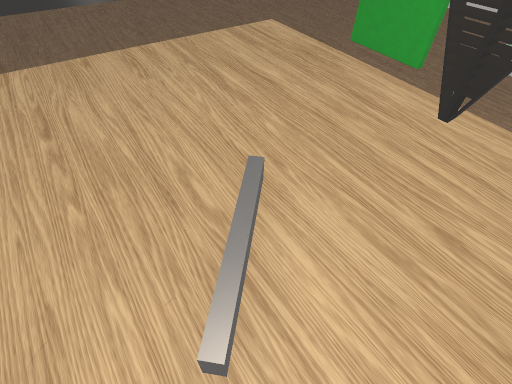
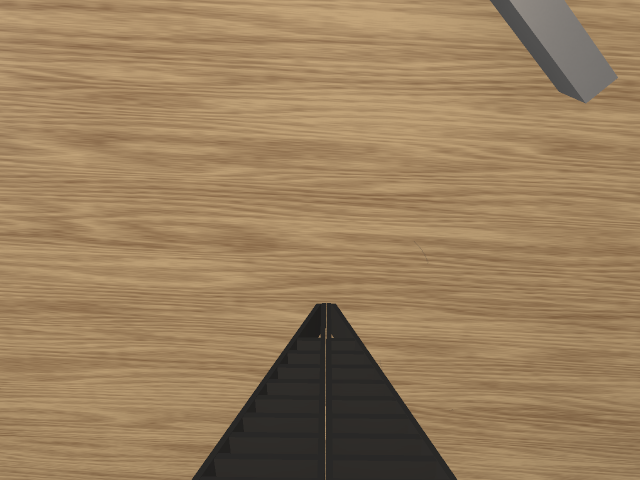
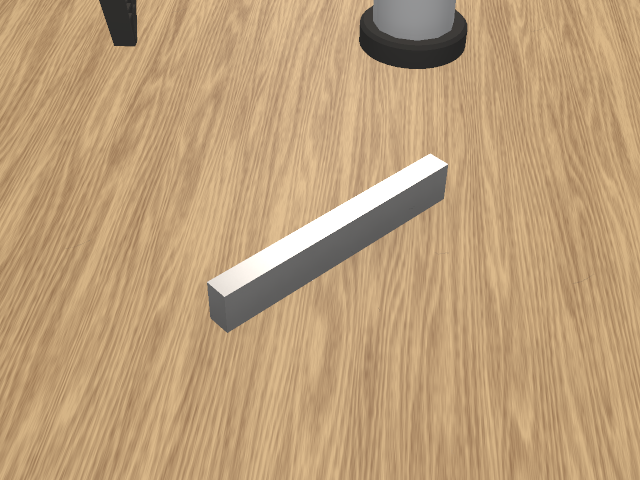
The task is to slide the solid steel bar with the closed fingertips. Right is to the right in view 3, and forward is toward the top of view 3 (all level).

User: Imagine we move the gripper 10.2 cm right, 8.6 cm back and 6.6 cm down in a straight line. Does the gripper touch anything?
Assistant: No.
